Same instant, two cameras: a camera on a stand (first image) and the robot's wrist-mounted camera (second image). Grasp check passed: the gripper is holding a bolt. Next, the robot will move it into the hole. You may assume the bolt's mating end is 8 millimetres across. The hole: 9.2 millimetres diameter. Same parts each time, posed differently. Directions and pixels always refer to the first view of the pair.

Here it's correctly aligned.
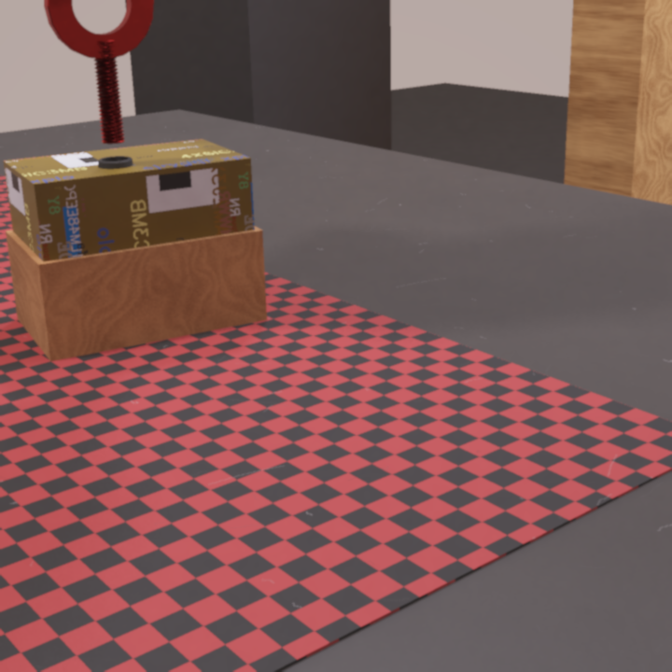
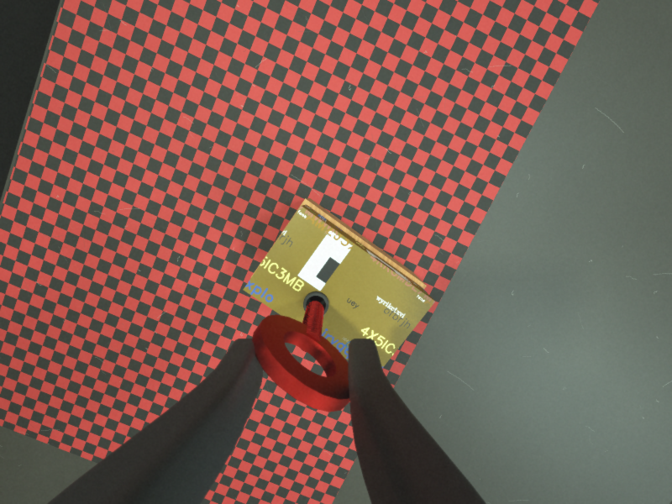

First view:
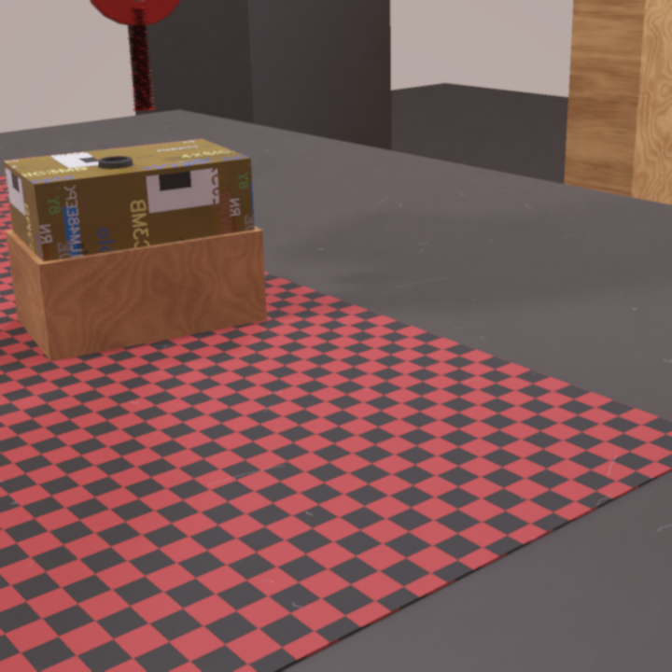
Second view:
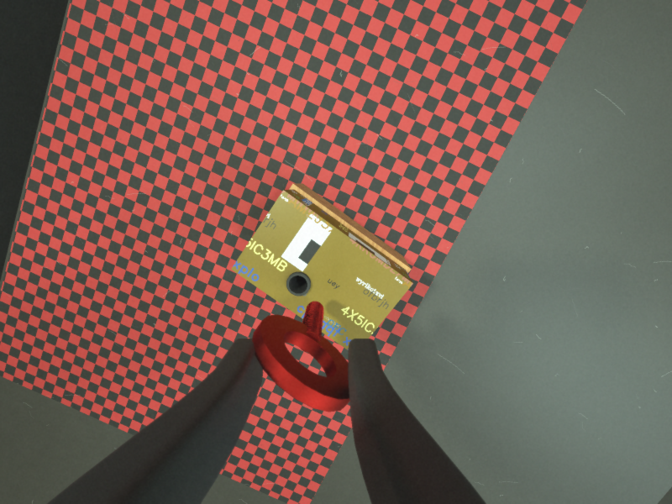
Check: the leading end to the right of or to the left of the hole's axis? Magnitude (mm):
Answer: 11 mm right

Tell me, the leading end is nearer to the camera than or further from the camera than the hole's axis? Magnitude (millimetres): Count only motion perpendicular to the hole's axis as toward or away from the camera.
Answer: 4 mm further

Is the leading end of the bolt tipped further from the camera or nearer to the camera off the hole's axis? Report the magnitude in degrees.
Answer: 4° nearer

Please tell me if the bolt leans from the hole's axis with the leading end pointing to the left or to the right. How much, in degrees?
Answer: 1° left

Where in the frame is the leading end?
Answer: [144, 110]

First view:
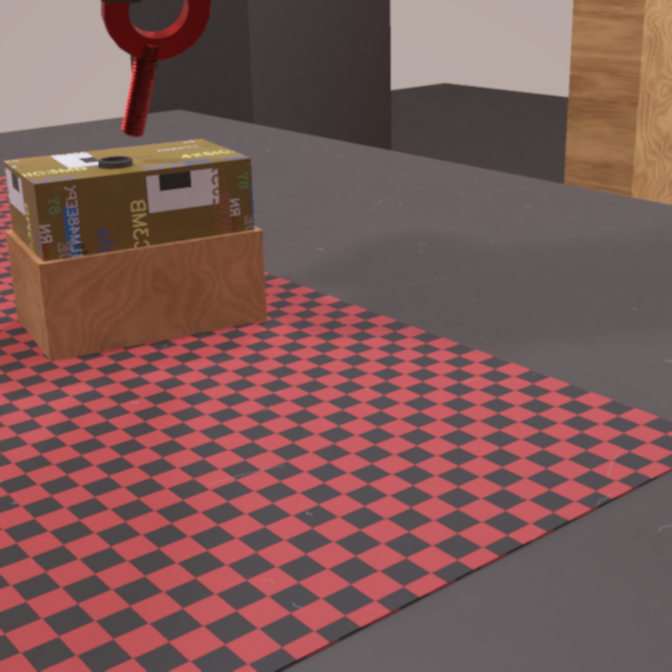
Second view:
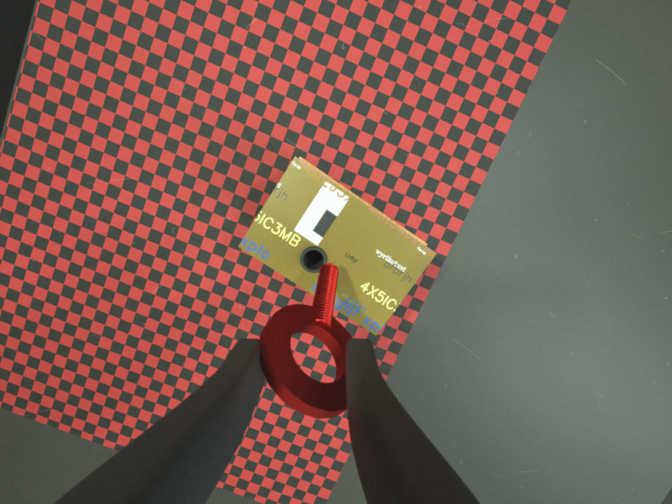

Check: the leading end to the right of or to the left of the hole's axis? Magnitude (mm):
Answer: 7 mm right

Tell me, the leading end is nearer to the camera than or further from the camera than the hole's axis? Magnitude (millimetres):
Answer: 4 mm further

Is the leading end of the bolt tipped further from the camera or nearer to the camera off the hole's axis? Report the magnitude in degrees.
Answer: 19° further

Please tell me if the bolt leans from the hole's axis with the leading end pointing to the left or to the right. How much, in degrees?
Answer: 14° left

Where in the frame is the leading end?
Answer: [132, 131]

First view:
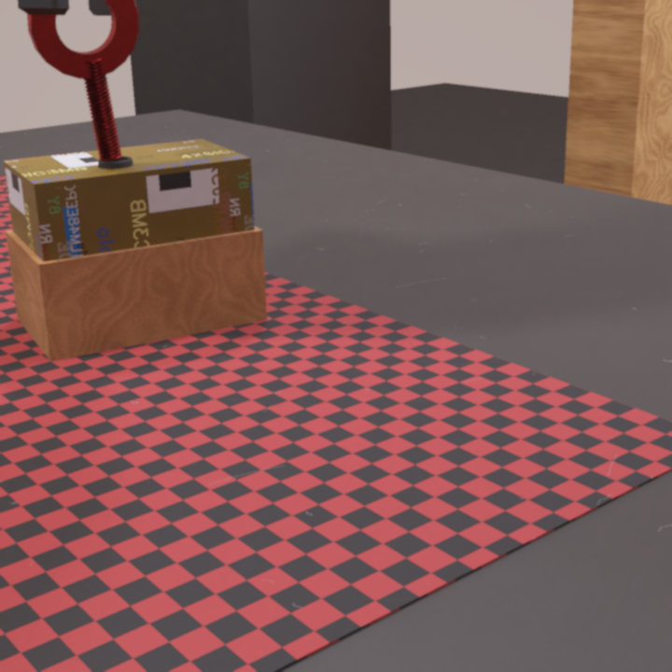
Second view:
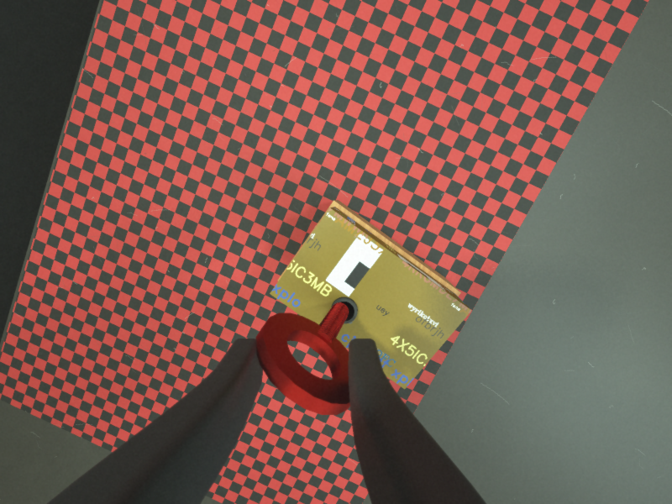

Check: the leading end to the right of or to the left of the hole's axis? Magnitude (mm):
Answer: 1 mm left

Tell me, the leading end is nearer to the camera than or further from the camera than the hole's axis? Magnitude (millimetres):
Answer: 1 mm nearer

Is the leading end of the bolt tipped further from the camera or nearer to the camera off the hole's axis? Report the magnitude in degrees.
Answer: 6° further

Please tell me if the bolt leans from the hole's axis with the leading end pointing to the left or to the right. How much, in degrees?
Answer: 5° right

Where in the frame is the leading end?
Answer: [110, 157]

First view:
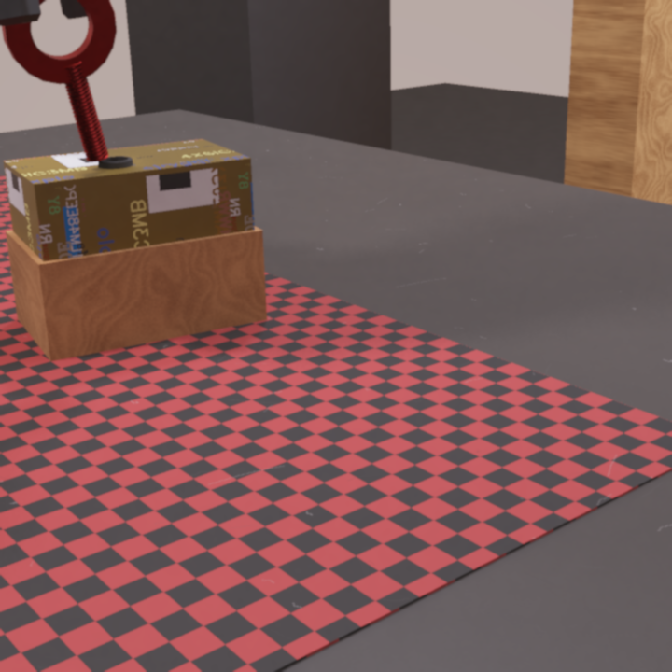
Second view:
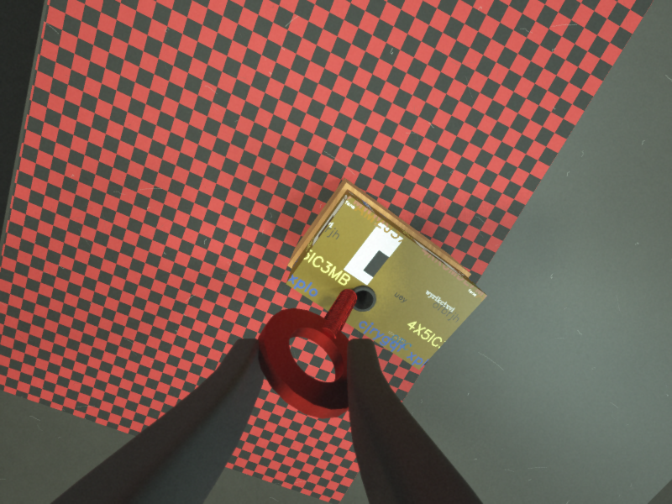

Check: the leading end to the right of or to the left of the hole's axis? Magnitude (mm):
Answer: 6 mm left

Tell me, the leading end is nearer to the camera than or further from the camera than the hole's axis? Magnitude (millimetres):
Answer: 4 mm nearer

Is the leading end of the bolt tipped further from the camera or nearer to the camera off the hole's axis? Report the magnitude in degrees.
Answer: 13° further

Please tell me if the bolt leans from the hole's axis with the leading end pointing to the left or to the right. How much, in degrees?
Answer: 9° right

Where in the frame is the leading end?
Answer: [97, 157]

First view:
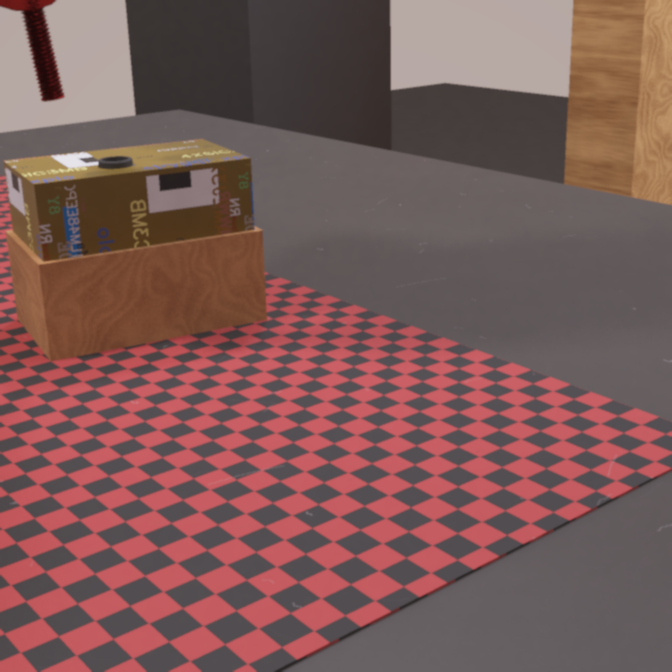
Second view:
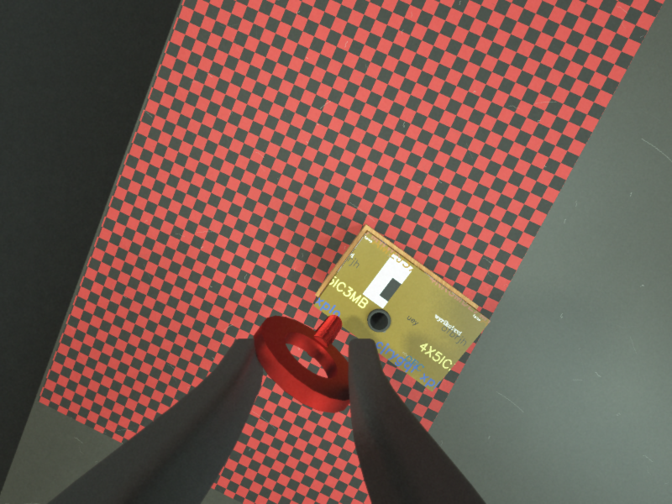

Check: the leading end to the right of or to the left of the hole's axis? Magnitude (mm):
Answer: 18 mm left

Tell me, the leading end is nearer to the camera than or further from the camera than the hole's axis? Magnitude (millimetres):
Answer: 12 mm nearer

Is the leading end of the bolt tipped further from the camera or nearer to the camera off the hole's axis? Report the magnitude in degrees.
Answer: 2° further

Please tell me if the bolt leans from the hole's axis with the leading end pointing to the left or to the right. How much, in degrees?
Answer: 6° right

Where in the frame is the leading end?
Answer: [53, 98]
